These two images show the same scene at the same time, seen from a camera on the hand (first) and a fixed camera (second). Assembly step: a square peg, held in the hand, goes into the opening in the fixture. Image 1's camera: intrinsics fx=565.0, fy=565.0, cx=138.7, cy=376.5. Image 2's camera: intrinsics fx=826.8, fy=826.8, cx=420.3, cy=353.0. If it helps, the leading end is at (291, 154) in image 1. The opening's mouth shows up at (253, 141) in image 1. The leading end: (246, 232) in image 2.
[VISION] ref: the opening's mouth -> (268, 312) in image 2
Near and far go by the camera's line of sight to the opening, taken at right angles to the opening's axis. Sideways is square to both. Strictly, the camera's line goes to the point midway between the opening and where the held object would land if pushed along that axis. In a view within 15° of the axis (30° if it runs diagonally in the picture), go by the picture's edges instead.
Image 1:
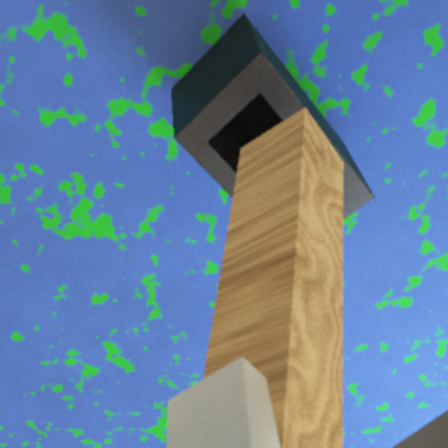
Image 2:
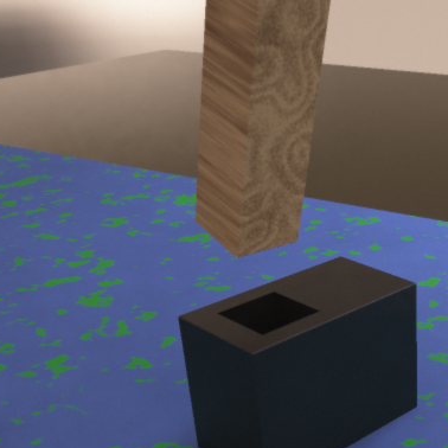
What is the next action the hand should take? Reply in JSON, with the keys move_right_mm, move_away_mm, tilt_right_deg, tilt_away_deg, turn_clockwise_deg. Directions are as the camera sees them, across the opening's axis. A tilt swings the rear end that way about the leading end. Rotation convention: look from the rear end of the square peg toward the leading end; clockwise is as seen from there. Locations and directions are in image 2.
{"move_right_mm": 4.0, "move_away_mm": -8.4, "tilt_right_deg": -10, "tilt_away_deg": 12, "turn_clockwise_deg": -3}
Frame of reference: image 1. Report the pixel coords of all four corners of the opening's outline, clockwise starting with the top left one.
(207, 142), (260, 92), (300, 141), (247, 185)
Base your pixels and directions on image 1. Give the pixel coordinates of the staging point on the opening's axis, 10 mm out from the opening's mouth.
(257, 155)
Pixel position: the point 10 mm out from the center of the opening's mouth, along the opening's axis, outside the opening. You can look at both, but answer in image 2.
(265, 280)
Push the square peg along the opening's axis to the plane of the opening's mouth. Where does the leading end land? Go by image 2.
(253, 301)
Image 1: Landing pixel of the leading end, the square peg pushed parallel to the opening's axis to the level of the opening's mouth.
(280, 125)
